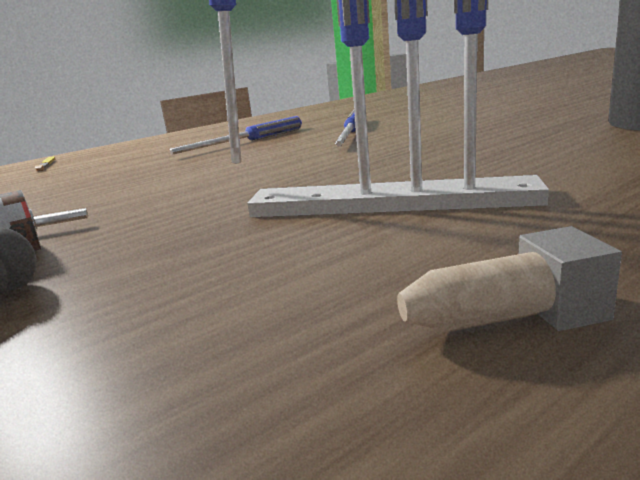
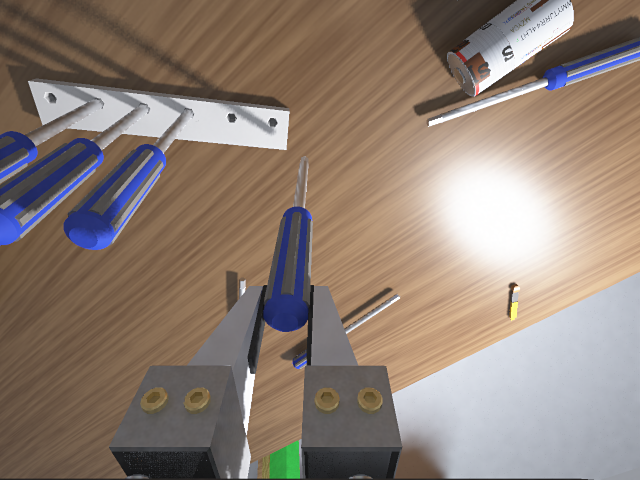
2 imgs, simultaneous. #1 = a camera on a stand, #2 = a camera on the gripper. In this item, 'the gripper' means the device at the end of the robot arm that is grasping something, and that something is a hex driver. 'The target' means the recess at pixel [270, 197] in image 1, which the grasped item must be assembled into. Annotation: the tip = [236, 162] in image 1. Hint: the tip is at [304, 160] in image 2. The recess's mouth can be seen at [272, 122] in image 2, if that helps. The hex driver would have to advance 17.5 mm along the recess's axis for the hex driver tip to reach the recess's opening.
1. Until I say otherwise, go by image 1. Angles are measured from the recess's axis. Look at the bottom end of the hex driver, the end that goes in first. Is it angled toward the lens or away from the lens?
away
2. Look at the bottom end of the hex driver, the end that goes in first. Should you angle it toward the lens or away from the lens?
toward
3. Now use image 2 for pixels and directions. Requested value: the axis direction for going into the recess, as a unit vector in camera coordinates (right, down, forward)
[-0.09, -0.58, 0.81]
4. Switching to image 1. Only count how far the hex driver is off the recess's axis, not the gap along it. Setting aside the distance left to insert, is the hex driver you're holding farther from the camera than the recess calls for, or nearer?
Farther
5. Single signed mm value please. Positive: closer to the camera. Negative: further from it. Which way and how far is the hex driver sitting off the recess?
-24.8
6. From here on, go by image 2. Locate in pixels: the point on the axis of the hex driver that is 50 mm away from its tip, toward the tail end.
[301, 188]
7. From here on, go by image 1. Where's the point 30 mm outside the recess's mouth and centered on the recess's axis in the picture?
[262, 146]
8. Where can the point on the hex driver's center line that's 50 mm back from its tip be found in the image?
[229, 77]
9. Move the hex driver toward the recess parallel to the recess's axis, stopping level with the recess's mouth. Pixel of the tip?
[241, 190]
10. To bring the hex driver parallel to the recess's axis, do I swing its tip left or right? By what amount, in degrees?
Right, 4.4°
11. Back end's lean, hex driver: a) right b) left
a
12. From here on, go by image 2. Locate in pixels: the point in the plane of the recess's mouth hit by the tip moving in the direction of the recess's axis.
[303, 150]
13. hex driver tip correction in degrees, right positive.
-5.2
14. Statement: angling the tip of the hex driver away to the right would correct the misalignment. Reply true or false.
false
